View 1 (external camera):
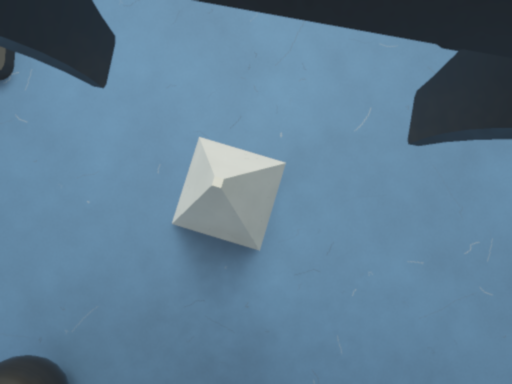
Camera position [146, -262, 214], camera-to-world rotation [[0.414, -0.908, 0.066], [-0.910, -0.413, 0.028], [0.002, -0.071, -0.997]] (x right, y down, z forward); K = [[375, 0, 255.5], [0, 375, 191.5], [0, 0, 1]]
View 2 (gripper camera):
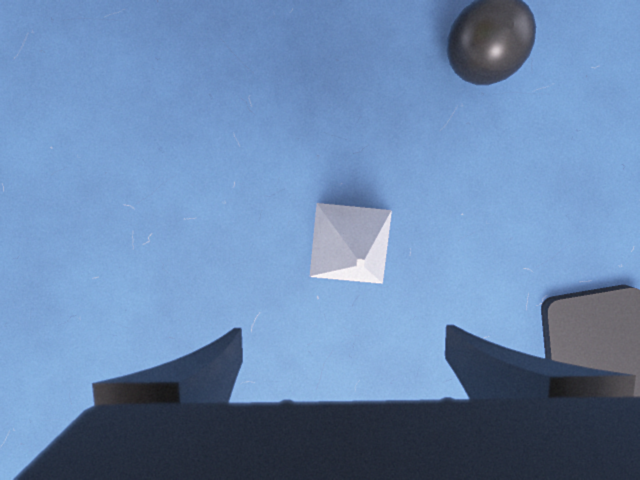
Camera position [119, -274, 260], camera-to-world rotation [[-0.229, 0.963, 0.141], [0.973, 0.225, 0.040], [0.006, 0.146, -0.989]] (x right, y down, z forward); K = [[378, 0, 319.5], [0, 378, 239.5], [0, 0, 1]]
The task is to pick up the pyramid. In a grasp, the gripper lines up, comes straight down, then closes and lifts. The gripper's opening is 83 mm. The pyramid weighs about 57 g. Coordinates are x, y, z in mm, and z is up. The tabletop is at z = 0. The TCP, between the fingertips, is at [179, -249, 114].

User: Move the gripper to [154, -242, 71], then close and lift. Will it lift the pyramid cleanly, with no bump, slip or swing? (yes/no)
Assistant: no

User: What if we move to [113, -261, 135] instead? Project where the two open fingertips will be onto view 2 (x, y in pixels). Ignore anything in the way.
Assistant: [234, 178] and [488, 175]

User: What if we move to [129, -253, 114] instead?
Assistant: [258, 223] and [470, 220]
